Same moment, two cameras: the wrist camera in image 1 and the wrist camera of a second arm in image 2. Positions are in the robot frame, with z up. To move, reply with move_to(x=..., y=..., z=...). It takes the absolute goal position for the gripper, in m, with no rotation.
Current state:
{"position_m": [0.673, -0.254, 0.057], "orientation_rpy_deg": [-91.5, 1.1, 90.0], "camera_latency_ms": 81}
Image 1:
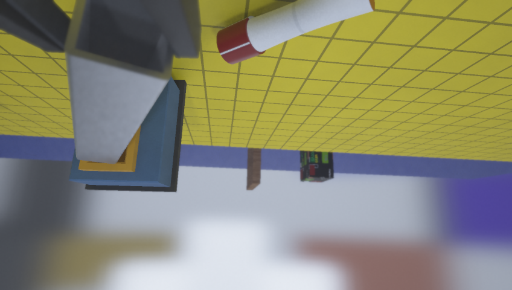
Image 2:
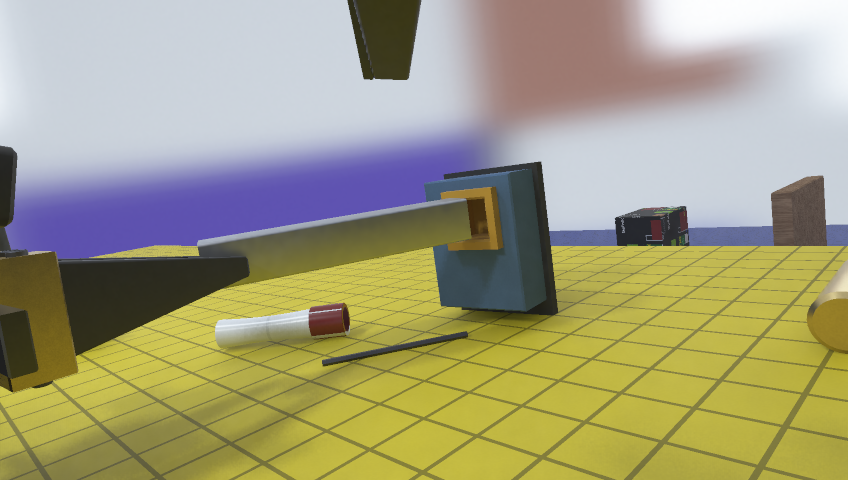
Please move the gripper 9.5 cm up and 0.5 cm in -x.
move_to(x=0.668, y=-0.254, z=0.152)
